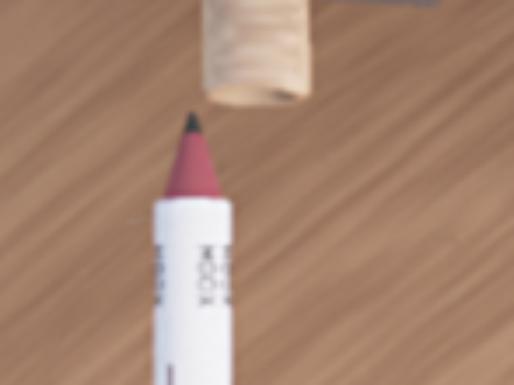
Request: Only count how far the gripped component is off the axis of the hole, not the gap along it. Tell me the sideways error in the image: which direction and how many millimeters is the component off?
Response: Left, 7.6 mm
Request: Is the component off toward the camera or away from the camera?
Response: toward the camera
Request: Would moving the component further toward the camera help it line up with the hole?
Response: No
